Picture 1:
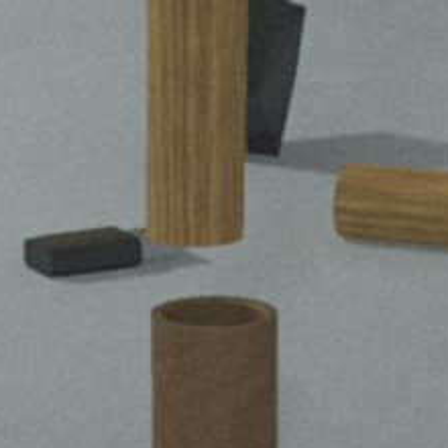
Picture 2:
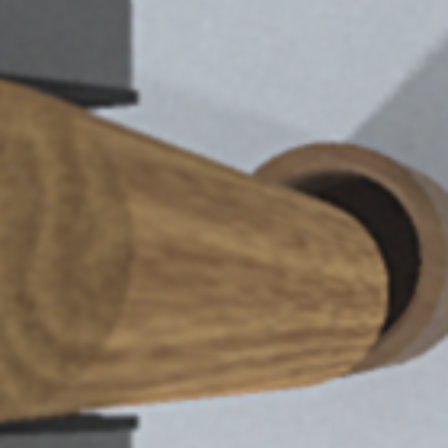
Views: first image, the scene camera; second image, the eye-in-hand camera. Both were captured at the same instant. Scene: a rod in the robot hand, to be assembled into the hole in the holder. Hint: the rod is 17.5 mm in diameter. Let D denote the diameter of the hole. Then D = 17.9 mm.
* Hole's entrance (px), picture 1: (214, 312)
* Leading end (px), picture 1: (194, 235)
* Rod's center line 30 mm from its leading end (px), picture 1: (196, 68)
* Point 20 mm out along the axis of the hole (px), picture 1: (213, 203)
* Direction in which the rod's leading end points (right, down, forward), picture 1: [-0.03, 0.94, 0.34]
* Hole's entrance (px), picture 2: (328, 259)
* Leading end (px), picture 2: (292, 292)
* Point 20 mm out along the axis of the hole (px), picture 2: (295, 256)
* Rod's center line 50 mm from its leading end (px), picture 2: (180, 278)
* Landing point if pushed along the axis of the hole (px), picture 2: (316, 293)
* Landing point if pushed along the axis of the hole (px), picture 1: (195, 311)

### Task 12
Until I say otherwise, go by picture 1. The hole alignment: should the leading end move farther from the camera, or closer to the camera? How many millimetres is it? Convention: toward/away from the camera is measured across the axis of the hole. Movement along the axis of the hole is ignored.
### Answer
Closer, 0.5 mm

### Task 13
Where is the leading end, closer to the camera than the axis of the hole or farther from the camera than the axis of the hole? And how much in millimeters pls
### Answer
Farther, 0.5 mm

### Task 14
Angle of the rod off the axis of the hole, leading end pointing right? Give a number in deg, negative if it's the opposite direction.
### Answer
-1

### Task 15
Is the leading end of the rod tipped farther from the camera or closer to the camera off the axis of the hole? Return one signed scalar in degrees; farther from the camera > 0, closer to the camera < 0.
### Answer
0

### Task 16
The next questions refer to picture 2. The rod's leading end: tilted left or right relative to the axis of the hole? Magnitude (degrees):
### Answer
0 degrees

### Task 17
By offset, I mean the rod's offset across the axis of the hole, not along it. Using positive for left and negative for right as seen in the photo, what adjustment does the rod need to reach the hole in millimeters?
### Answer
-1.2 mm

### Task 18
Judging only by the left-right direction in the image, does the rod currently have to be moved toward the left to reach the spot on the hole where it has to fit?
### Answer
No
